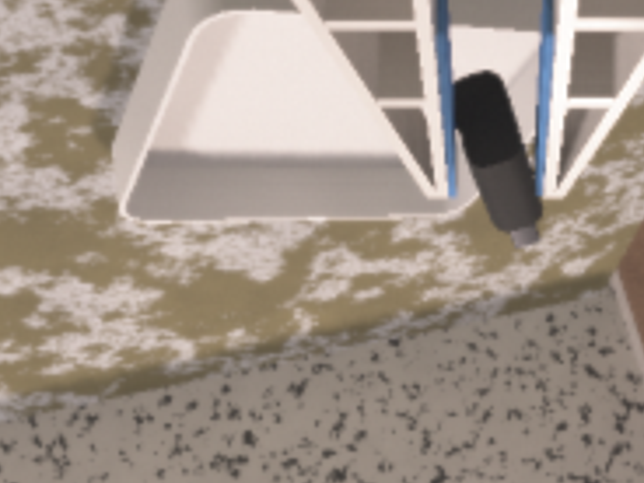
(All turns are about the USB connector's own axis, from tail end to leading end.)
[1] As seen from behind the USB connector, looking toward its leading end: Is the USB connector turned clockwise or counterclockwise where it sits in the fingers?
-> counterclockwise

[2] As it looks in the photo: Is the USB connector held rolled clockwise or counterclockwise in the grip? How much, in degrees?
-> 15° counterclockwise
